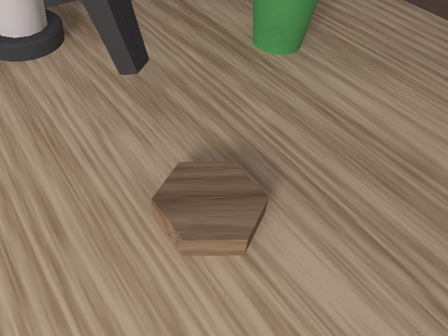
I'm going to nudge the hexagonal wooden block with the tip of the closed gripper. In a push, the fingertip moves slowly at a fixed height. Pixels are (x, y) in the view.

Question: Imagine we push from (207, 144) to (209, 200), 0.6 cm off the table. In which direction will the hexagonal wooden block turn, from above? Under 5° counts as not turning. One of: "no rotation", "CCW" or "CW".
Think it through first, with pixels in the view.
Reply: In the view, it goes mostly down.
The center of mass is at (209, 205).
The push's line passes through the center of mass.
Pushing down, through the center of mass, slides it with almost no turn.
Answer: no rotation
